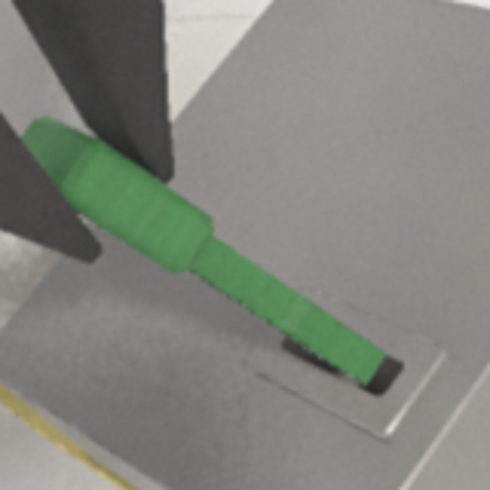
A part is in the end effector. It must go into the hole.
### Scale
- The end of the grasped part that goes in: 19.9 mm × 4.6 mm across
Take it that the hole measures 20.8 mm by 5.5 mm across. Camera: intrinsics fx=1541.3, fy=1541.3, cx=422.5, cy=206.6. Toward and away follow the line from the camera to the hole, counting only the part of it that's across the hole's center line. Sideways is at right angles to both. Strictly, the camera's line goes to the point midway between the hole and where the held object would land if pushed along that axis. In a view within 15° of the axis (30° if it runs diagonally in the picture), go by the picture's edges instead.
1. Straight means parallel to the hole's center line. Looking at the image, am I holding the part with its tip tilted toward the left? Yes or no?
No
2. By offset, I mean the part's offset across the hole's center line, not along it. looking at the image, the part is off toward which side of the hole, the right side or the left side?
the right side
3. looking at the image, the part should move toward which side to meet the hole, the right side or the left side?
the left side
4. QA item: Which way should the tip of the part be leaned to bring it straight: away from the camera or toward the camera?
The tip should be leaned 12° away from the camera.
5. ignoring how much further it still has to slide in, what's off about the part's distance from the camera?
it's too close
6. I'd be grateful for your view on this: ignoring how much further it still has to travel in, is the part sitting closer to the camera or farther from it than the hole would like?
closer
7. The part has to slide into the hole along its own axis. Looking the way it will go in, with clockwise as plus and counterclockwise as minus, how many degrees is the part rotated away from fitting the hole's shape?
+5°
